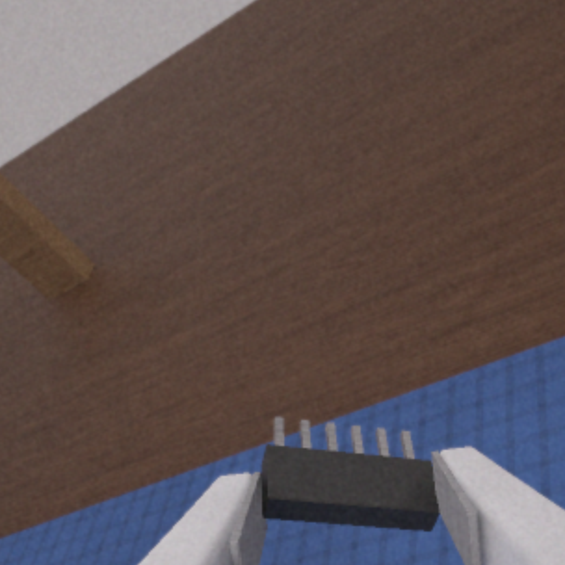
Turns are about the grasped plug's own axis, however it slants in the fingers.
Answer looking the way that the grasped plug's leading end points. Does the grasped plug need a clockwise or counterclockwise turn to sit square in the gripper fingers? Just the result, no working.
counterclockwise

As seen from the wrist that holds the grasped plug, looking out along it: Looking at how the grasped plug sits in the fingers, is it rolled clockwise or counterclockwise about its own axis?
clockwise

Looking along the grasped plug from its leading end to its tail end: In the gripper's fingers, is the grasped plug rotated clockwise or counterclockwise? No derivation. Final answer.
counterclockwise
